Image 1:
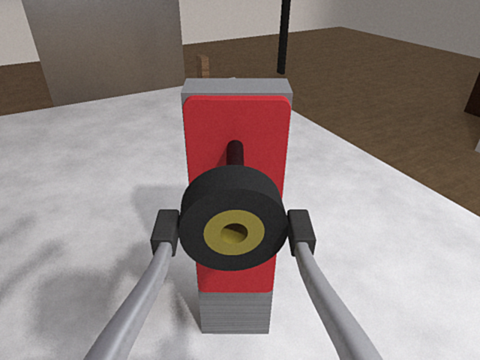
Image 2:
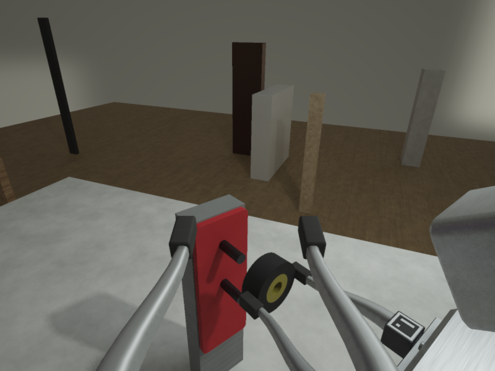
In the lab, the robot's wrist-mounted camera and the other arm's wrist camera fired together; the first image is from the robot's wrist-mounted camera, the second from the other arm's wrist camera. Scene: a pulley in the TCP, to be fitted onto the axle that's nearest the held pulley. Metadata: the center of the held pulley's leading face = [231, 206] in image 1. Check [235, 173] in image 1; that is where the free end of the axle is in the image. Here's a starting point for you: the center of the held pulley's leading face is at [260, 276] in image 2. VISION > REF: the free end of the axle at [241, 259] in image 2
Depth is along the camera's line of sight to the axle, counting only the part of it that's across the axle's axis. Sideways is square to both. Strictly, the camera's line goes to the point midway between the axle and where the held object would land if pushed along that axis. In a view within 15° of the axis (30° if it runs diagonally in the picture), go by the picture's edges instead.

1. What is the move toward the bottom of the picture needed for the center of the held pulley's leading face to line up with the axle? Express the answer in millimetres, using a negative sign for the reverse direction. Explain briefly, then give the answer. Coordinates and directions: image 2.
Leading end at [260, 276], axle at [241, 259]
Gap along the axis ≈ 25.5 mm
Pushed straight on, it lands at [240, 260]
Its miss has a component of 1.6 px toward the bottom of the picture
Scale that way ≈ 1.24 px/mm
Offset = 1.6 / 1.24 = 1.3 mm
So: -1.3
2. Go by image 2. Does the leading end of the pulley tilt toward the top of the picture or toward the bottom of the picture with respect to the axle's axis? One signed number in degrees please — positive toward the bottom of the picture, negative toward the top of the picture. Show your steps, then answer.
Leading end at [260, 276]
10 mm back along its center line: [270, 283]
If it were straight, that would be at [269, 284]
The difference has a component of 0.8 px toward the top of the picture
At about 1.38 px/mm, that's 0.8 / 1.38 = 0.6 mm
Its rear end leans asin(0.6 / 10) = 3° that way, so its leading end points toward the bottom of the picture
So: 3
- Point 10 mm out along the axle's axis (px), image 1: [235, 185]
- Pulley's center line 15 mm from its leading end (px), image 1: [233, 230]
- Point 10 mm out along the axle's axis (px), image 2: [249, 265]
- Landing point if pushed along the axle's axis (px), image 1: [231, 173]
